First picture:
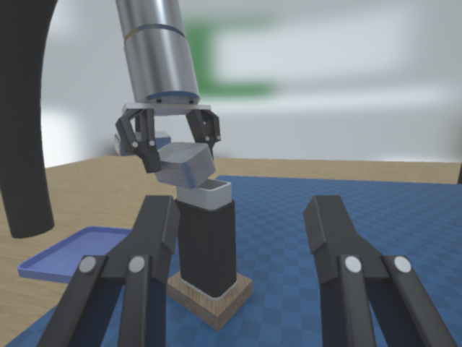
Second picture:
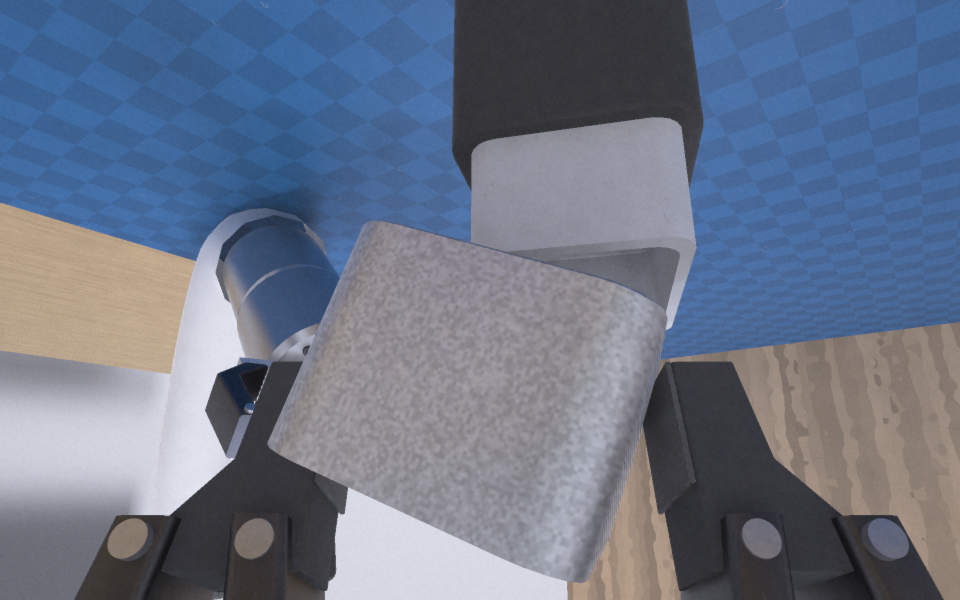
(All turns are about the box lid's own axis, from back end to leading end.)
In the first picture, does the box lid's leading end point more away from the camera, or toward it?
away

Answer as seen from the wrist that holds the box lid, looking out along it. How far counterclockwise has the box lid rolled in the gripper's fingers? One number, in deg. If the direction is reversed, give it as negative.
16
